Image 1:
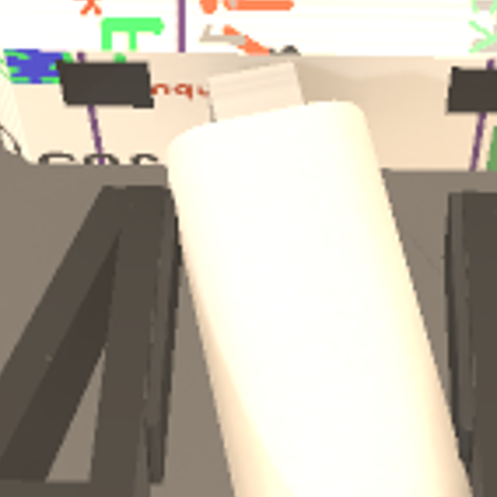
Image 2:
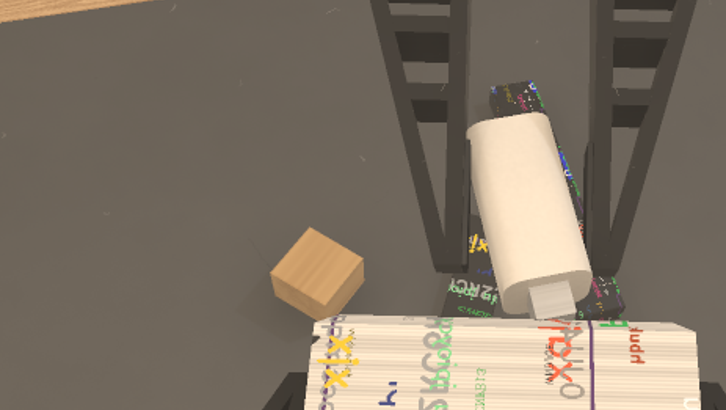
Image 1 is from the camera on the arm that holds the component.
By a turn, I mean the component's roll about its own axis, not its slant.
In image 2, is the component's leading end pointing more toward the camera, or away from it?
Toward
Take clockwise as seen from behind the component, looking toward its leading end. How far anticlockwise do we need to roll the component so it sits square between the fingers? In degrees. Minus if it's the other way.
0
